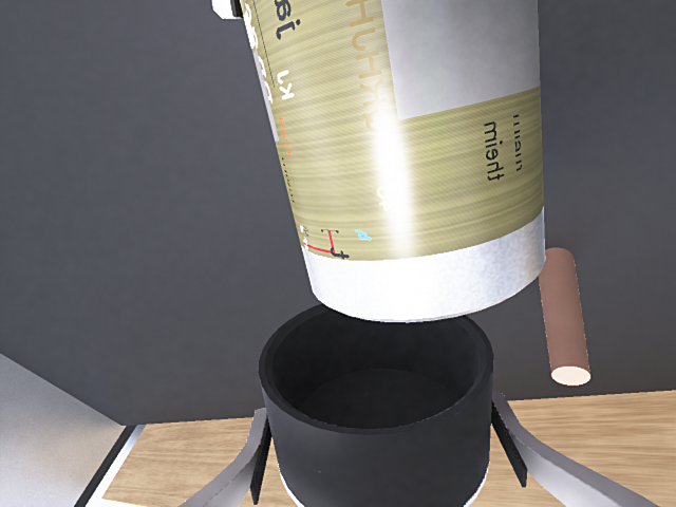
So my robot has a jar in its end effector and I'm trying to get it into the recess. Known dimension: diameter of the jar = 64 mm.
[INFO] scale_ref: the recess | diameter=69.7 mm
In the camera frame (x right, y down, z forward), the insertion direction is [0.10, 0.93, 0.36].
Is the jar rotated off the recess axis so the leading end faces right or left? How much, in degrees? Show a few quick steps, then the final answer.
Leading end at (420, 267)
50 mm back along its center line: (394, 83)
If it were straight, that would be at (414, 79)
The difference has a component of 20.6 px left
At about 4.15 px/mm, that's 20.6 / 4.15 = 5.0 mm
Its tail end leans asin(5.0 / 50) = 6° that way, so its leading end points right
Answer: right, 6°
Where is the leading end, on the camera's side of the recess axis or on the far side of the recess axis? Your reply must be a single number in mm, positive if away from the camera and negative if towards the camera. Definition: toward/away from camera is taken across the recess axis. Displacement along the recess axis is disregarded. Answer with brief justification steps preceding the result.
Leading end at (420, 267), recess at (372, 345)
Gap along the axis ≈ 32.0 mm
Pushed straight in, it lands at (424, 359)
Its miss has a component of 15.1 px towards the camera
Scale that way ≈ 1.81 px/mm
Offset = 15.1 / 1.81 = 8.3 mm
Answer: -8.3
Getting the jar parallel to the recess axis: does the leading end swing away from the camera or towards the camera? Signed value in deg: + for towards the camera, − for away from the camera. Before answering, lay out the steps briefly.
If it were straight, the jar would be seen about 66° from end-on
It's seen about 67° from end-on
Its tail end leans 67 - 66 = 1° away from the camera, so its leading end points towards the camera
Answer: -1
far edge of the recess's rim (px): (373, 297)
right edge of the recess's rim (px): (477, 342)
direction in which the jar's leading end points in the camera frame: [0.20, 0.92, 0.33]
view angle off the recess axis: 56°
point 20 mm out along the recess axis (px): (367, 293)
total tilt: 6°
